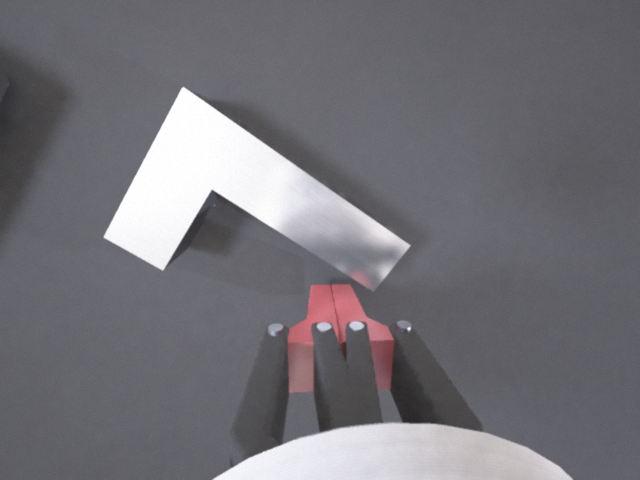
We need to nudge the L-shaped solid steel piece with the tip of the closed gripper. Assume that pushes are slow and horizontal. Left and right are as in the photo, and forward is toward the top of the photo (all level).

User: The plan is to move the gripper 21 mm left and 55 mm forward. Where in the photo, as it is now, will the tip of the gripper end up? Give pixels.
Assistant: (277, 177)

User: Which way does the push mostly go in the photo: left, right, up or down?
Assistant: up

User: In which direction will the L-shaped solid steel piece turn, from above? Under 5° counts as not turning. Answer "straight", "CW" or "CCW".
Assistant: CCW
